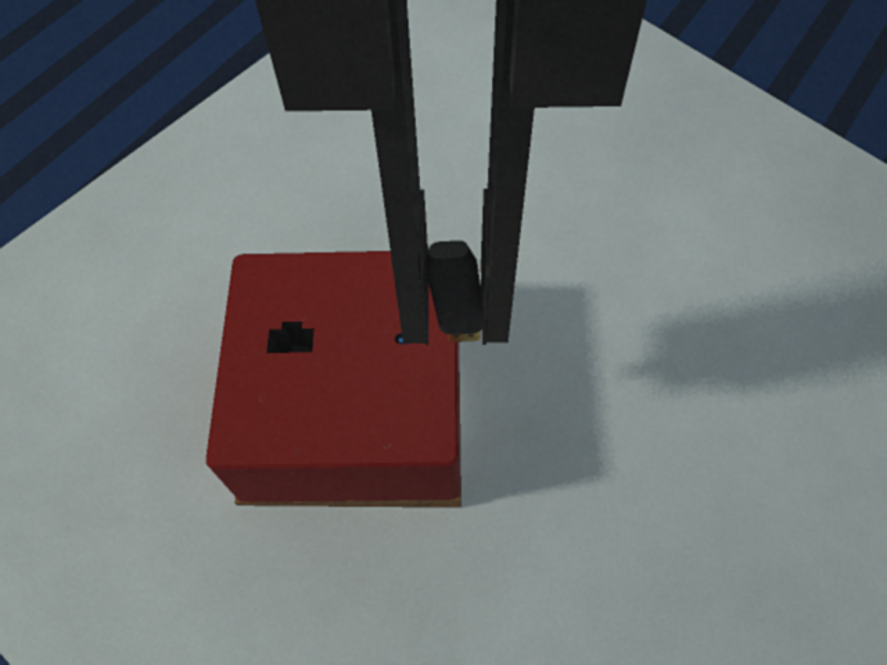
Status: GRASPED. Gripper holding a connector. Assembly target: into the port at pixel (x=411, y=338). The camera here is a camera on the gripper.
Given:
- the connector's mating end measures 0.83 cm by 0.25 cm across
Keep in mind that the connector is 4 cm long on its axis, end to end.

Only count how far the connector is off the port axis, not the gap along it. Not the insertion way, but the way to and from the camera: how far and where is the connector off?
5 mm too close to the camera
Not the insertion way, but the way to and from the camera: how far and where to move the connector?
5 mm farther from the camera
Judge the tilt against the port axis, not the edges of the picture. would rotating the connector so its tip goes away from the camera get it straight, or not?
yes
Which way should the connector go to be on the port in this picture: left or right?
left
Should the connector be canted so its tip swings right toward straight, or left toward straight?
Left
